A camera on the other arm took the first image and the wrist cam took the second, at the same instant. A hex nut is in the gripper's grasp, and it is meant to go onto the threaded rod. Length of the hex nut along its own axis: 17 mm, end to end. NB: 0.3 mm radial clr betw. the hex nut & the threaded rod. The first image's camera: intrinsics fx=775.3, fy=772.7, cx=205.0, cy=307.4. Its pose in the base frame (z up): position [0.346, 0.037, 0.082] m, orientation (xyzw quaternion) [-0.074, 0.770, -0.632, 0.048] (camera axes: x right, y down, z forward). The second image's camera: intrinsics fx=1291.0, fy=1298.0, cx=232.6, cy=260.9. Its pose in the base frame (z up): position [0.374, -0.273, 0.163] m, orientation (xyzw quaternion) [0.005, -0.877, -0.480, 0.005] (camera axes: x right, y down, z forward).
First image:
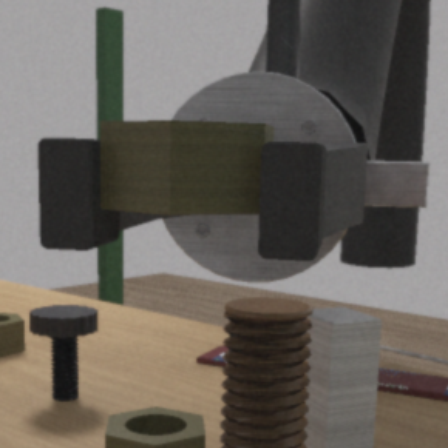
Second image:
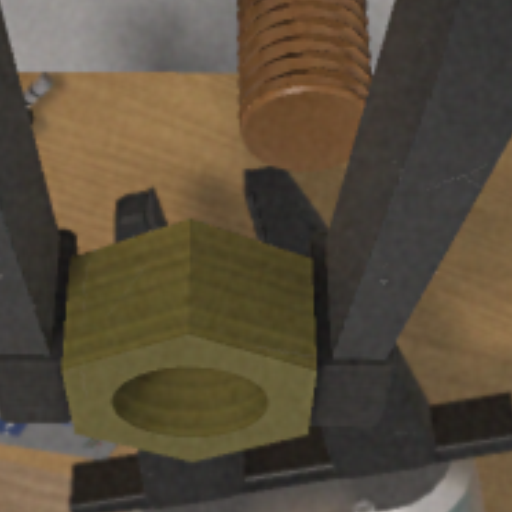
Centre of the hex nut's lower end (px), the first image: [189, 208]
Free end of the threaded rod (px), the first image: [268, 304]
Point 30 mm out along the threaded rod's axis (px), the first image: [273, 165]
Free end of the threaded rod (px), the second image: [307, 133]
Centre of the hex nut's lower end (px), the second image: [192, 292]
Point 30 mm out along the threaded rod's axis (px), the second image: [315, 317]
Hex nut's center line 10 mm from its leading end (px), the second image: [191, 356]
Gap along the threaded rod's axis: 21.1 mm
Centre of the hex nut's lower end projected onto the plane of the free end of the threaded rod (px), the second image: [193, 170]
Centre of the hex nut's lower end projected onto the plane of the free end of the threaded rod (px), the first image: [187, 308]
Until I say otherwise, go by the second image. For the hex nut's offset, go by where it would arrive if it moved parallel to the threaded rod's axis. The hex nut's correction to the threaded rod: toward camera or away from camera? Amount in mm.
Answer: Toward camera, 8.3 mm.
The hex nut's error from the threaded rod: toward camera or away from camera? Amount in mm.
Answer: Away from camera, 8.3 mm.
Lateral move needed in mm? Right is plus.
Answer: 16.5 mm
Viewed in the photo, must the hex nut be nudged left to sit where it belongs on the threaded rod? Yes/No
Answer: No
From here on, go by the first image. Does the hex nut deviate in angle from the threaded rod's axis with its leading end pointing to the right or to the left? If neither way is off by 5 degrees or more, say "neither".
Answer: neither
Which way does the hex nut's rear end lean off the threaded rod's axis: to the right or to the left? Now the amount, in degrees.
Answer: 0 degrees
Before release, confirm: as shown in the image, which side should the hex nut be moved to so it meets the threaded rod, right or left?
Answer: Right
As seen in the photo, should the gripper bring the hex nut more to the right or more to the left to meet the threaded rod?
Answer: It should bring it more to the right.
